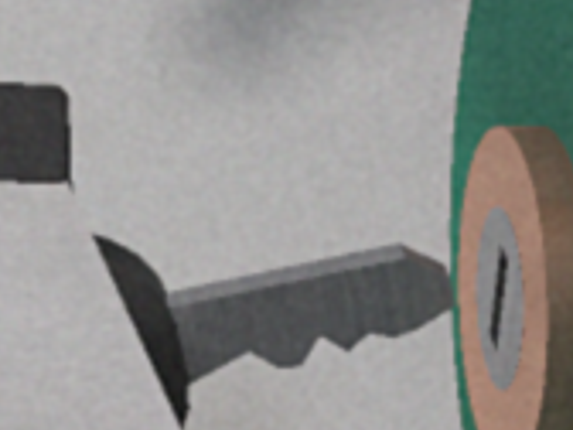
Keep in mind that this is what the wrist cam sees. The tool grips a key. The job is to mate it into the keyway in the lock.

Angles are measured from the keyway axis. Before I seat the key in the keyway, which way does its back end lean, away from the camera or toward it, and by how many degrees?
Away from the camera, by 7 degrees.
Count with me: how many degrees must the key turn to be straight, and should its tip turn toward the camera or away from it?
7 degrees, away from the camera.
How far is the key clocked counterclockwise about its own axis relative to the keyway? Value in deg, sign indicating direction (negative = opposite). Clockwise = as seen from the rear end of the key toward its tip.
1
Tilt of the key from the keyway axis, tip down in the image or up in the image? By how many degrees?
up, 11°
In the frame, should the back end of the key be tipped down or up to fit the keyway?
up
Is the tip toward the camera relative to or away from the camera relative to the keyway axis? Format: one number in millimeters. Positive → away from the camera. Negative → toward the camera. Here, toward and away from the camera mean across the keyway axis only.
-2
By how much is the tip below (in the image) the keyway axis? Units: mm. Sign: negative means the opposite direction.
-1
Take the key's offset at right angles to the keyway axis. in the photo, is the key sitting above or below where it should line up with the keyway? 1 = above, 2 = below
1
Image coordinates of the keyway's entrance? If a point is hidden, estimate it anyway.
[499, 298]
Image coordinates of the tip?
[450, 285]
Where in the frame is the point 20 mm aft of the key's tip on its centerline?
[183, 341]
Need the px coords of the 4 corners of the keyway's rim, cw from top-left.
[501, 243], [509, 260], [497, 352], [489, 334]
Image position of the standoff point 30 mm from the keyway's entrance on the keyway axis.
[95, 305]
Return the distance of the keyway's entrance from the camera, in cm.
15.6 cm
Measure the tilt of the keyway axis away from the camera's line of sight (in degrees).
76°
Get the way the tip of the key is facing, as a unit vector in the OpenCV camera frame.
[0.98, -0.21, -0.06]
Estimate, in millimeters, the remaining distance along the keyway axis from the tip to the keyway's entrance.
4 mm
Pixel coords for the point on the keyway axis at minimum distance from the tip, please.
[445, 299]
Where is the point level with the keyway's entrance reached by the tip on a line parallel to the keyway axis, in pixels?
[505, 284]
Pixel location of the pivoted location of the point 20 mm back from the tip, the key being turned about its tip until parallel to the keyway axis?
[178, 290]
